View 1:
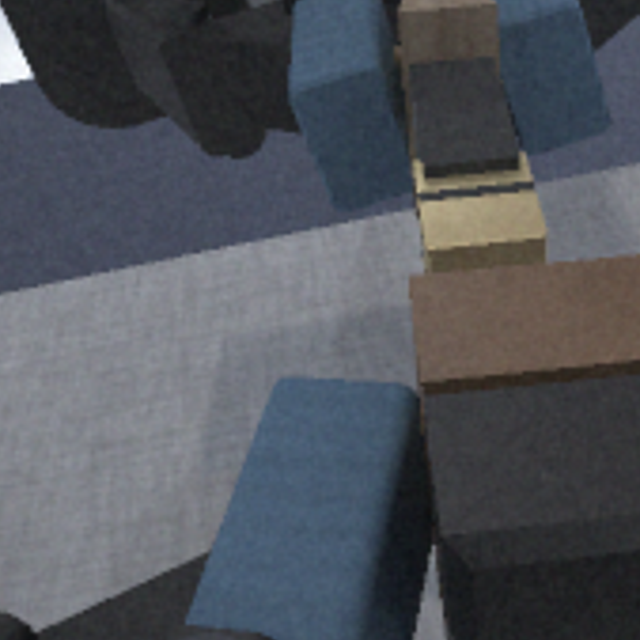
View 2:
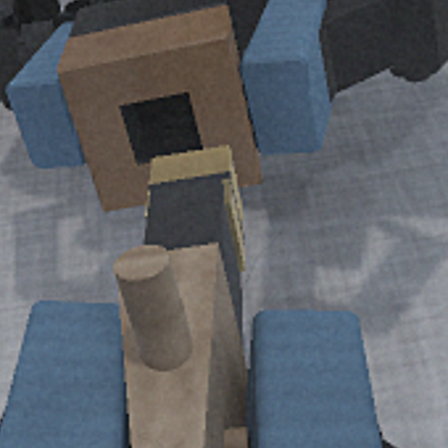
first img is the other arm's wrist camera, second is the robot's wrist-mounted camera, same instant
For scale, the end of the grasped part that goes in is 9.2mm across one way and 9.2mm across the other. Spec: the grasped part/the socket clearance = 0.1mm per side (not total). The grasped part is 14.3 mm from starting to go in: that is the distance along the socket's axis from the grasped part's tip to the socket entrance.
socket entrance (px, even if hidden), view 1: (590, 397)
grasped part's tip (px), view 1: (489, 291)
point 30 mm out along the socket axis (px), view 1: (527, 178)
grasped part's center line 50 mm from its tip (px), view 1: (437, 27)
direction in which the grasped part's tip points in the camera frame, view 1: [0.21, 0.52, -0.83]
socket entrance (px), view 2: (162, 129)
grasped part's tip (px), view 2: (198, 182)
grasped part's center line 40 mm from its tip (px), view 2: (189, 429)
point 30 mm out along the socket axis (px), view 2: (147, 265)
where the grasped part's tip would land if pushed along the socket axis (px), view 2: (200, 125)
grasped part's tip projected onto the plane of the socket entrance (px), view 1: (515, 411)
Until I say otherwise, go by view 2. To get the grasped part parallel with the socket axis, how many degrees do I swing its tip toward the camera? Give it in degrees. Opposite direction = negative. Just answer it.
0
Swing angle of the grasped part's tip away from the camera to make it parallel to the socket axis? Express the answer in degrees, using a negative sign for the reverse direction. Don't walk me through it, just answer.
0
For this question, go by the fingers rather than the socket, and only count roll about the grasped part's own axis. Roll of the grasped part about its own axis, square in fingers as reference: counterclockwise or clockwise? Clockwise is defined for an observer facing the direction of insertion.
counterclockwise
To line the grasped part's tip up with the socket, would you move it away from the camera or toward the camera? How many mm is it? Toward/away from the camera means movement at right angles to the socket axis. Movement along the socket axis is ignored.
away, 1.0 mm
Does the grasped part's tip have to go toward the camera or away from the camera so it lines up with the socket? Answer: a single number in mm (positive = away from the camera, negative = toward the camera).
1.0
